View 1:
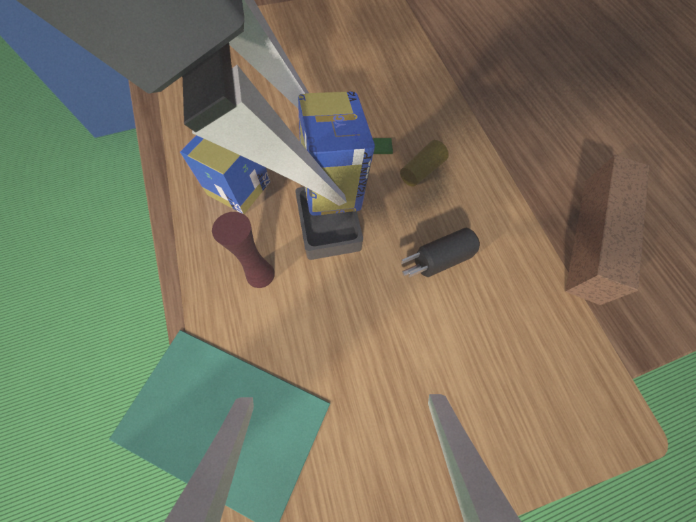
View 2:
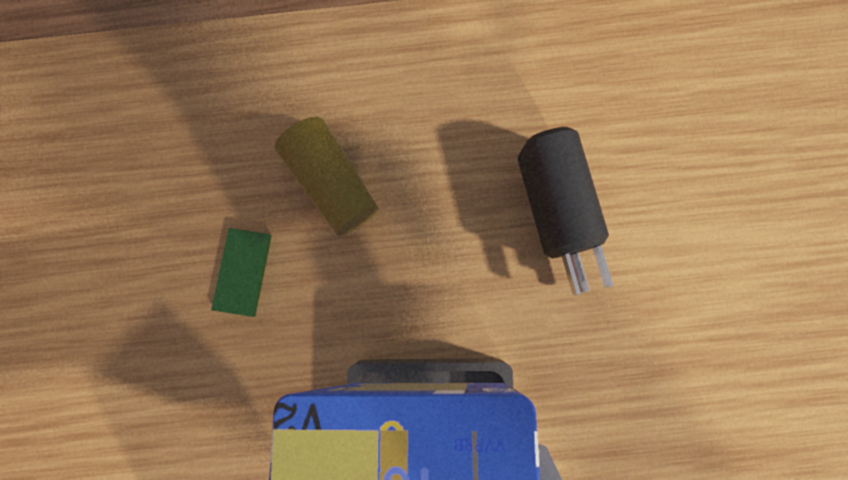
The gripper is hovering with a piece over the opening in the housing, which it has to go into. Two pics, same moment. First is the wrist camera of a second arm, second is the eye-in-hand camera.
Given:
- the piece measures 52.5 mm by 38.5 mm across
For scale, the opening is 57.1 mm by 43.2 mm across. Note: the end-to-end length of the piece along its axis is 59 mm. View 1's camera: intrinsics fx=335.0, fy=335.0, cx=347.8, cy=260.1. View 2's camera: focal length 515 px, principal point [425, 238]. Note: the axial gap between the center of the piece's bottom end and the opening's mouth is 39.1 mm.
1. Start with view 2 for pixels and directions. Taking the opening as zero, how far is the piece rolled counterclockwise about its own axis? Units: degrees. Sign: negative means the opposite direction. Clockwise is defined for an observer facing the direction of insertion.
0.0

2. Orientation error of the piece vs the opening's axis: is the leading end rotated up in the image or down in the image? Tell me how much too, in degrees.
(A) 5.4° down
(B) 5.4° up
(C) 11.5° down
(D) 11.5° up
A

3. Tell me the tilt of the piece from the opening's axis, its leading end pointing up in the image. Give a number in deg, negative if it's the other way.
-5.4

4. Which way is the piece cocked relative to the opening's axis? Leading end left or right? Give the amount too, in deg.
Right, 4.8°

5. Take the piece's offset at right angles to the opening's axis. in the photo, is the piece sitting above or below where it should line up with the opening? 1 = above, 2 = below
1

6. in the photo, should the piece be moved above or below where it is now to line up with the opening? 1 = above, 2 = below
2

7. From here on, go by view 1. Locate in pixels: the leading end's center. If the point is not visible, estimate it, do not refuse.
[330, 185]

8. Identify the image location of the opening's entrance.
[328, 213]

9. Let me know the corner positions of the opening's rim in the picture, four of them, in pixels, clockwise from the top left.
[298, 190], [346, 183], [359, 238], [308, 247]

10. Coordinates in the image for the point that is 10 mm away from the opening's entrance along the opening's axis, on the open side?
[327, 207]

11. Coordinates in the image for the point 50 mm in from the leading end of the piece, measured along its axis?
[334, 131]

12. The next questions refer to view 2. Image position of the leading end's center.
[428, 449]

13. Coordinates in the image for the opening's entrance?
[430, 430]

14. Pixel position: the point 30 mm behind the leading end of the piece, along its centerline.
[417, 469]

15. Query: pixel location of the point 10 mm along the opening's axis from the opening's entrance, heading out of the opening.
[430, 436]

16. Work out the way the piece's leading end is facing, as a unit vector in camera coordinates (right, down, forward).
[0.10, 0.24, 0.97]

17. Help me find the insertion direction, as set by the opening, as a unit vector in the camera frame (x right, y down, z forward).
[0.01, 0.14, 0.99]

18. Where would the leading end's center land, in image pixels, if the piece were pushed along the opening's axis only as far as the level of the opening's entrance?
[429, 422]

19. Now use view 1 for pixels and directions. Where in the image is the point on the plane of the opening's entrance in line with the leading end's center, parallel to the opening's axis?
[331, 212]
